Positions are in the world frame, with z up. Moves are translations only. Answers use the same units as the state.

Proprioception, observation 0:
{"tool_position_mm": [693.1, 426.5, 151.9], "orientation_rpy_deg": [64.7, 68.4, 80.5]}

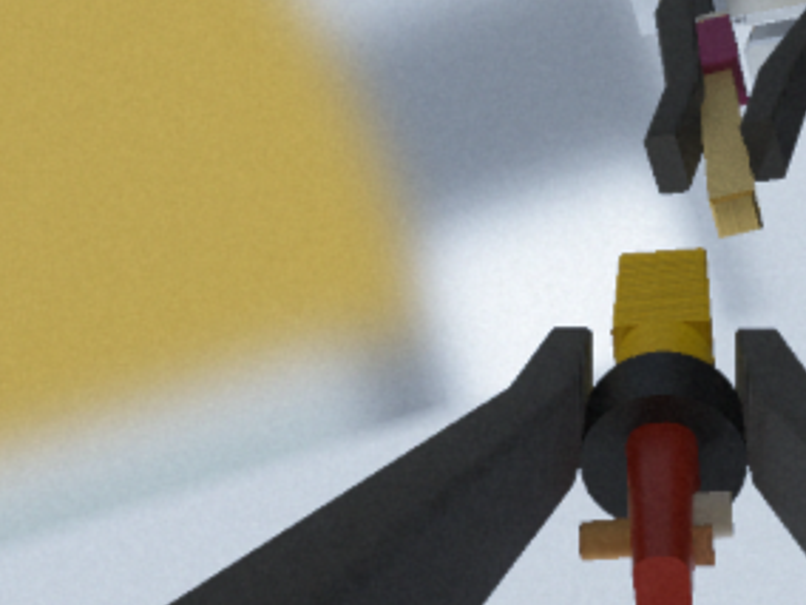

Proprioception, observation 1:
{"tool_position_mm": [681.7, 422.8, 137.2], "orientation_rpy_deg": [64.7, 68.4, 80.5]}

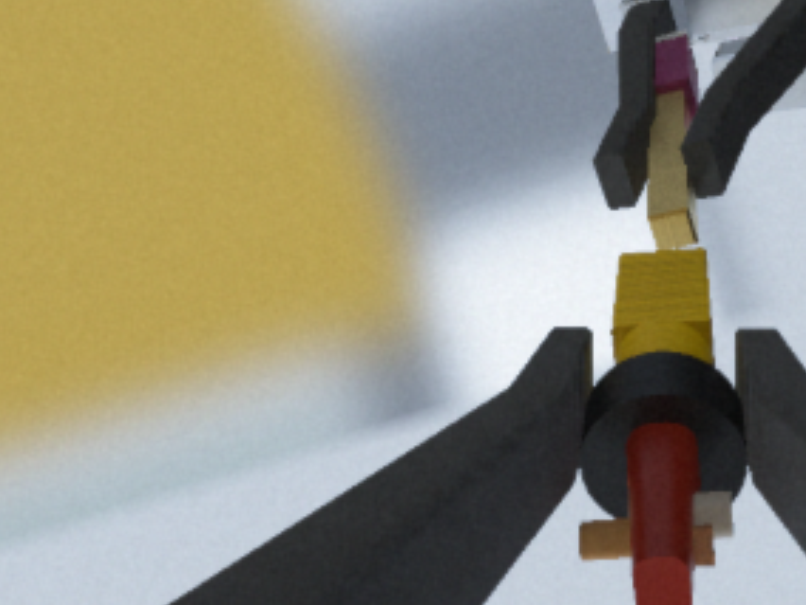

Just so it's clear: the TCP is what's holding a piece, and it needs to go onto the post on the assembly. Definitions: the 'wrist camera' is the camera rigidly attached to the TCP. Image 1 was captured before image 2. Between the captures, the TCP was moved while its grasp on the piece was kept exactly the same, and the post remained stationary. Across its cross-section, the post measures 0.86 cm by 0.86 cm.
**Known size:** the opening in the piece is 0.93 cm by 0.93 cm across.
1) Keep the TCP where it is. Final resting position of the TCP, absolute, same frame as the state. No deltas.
[681.7, 422.8, 137.2]
